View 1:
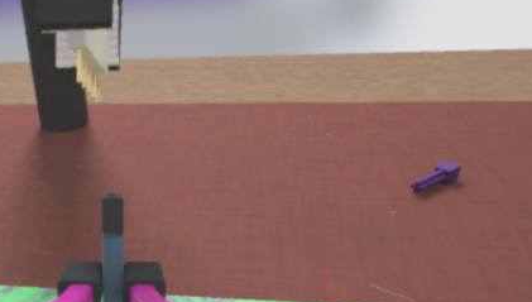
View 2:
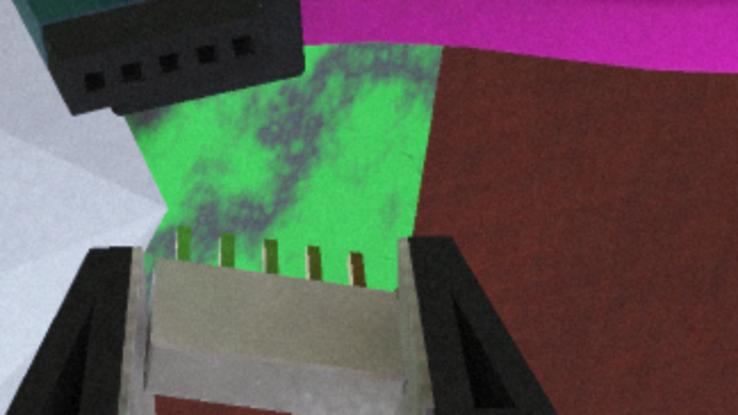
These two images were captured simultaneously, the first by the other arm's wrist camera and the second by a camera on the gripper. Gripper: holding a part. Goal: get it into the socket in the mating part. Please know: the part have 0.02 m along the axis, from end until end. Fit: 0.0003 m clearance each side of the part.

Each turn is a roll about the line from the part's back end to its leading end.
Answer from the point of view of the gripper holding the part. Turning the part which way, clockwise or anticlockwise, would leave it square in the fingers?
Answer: anticlockwise
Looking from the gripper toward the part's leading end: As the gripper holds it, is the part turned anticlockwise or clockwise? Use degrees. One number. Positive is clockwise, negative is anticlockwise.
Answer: 12
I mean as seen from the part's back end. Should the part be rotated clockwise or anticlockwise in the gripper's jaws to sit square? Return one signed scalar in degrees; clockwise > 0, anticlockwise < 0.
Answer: -12
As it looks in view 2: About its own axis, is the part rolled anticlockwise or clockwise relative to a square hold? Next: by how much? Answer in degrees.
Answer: clockwise, 12°
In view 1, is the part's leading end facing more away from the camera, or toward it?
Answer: toward
